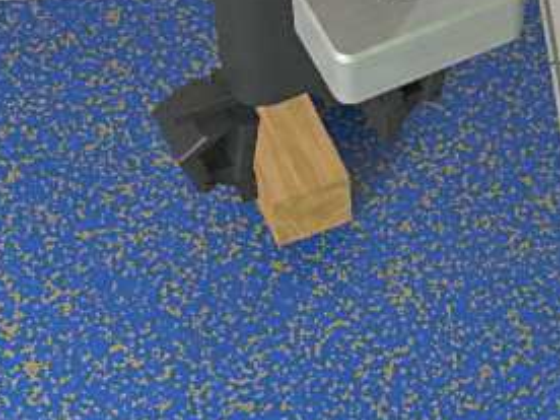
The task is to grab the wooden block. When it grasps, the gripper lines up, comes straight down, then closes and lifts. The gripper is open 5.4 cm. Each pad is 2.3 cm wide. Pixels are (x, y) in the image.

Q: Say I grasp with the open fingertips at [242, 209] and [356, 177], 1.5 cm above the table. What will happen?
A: It's held firmly, and lifts cleanly.
